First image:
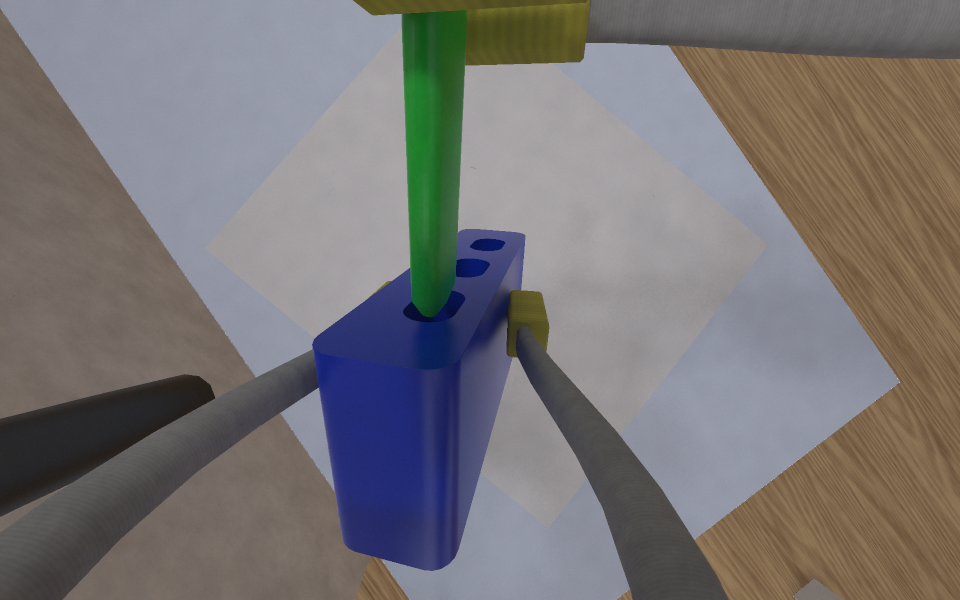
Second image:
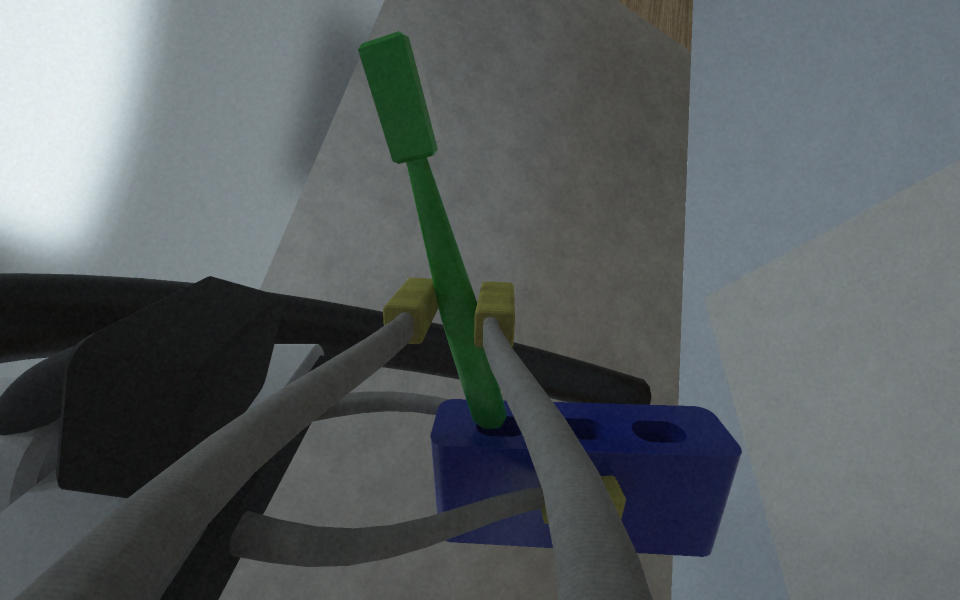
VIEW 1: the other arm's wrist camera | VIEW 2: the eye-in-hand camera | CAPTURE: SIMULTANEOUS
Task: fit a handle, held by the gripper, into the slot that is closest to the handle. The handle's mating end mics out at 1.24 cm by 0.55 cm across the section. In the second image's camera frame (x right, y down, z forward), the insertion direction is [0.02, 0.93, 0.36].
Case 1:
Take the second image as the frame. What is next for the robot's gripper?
Tilt the handle's rear end 12 degrees right and 5 degrees away from the camera, pivoting on its leading end. Twist it 6 degrees counterclockwise, as seen from its rear end. Shift the handle 3.1 mm right. Then slide it straight in.
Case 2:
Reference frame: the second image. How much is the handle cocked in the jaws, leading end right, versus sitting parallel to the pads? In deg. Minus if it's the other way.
14
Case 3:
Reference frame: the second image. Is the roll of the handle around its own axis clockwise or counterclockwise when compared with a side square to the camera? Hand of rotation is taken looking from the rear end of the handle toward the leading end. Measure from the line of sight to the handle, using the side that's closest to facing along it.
Clockwise
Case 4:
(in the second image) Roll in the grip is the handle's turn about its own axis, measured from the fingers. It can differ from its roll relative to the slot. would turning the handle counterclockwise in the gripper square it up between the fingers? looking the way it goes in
yes
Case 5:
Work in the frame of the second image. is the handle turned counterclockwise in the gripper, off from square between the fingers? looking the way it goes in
no
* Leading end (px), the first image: [434, 306]
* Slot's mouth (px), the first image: [435, 304]
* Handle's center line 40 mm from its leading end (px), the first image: [435, 74]
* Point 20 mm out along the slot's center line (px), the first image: [434, 206]
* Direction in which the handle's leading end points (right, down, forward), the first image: [-0.08, 0.82, 0.57]
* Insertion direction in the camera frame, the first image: [-0.03, 0.92, 0.38]
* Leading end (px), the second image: [491, 424]
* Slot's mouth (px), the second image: [500, 425]
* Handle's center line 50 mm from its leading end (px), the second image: [456, 300]
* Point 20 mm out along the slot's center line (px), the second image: [500, 377]
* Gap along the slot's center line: 0.9 mm
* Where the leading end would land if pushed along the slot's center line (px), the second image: [491, 426]
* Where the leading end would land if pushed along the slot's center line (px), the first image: [434, 310]
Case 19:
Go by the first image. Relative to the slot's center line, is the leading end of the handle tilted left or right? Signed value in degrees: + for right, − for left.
-1
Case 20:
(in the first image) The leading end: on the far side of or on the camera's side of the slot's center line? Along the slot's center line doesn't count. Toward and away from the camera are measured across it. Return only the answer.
Camera's side
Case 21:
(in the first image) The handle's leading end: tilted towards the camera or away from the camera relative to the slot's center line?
Away
